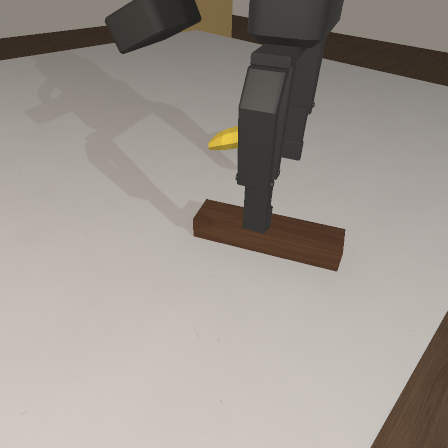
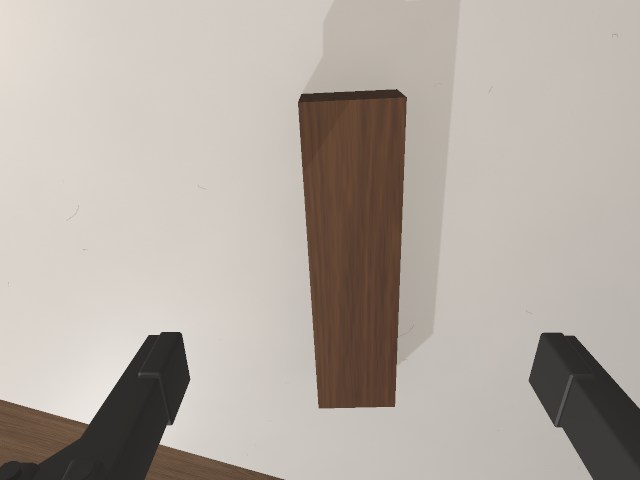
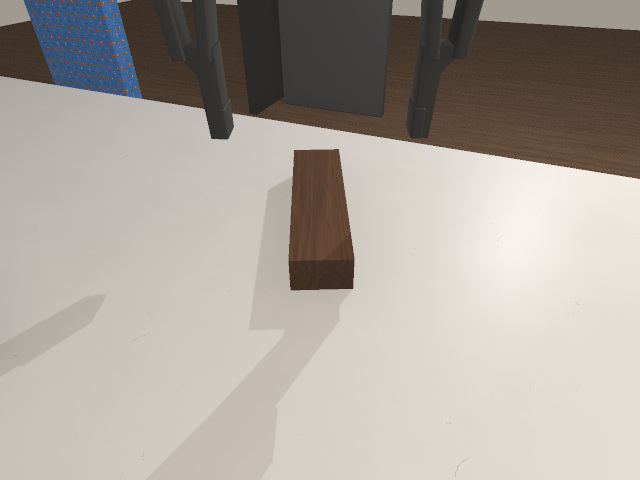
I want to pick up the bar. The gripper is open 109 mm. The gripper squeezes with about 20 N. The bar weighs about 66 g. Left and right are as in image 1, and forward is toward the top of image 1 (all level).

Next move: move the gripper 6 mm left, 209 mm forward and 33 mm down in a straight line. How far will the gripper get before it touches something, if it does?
All the way
